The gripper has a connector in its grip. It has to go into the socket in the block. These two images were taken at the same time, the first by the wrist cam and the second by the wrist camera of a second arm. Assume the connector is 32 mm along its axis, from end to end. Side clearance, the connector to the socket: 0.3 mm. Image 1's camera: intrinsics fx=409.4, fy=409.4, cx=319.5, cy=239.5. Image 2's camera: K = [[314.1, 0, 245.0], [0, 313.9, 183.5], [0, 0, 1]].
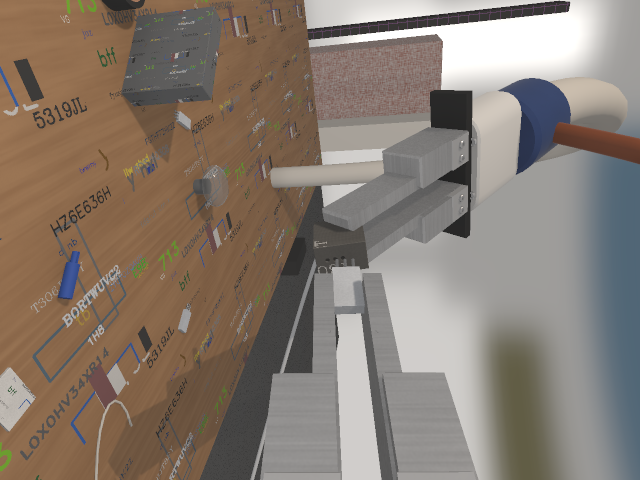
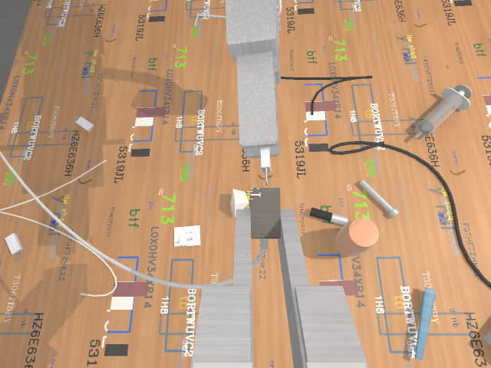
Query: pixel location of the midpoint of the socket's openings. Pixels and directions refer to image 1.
[335, 259]

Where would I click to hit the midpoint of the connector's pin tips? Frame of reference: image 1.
[344, 260]

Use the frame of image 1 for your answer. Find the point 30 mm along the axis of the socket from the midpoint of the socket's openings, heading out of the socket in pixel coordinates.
[337, 301]

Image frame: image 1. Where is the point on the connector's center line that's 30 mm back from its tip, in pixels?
[348, 305]

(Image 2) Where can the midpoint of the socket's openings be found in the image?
[263, 192]

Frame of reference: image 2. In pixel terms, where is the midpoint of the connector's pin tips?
[266, 184]

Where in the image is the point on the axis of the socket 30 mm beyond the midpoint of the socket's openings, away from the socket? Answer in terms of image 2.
[263, 140]

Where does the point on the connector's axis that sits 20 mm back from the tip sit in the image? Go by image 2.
[265, 148]

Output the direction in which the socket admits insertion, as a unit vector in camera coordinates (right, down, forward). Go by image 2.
[0.00, 0.98, -0.19]

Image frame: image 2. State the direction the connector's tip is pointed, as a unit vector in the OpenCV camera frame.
[0.04, 0.98, -0.20]

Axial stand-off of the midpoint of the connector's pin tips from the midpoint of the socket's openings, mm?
4 mm

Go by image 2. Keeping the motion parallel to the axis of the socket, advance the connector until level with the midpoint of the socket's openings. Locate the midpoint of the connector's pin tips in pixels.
[266, 191]

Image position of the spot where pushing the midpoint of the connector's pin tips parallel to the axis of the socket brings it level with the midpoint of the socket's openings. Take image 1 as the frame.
[344, 255]

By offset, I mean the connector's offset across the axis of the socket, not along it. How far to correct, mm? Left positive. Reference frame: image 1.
4 mm

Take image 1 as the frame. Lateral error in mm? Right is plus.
4 mm

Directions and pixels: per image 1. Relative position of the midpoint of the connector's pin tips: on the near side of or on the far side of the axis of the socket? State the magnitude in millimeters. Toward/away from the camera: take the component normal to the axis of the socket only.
Near side, 2 mm

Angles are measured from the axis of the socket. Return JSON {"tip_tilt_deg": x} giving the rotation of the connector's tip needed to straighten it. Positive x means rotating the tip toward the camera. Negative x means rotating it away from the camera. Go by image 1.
{"tip_tilt_deg": -2}

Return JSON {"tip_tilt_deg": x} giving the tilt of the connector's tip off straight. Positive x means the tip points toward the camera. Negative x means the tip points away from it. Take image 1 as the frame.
{"tip_tilt_deg": 2}

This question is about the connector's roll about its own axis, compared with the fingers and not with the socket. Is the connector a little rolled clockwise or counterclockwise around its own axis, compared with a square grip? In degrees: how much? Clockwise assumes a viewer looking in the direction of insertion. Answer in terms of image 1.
Counterclockwise, 2°
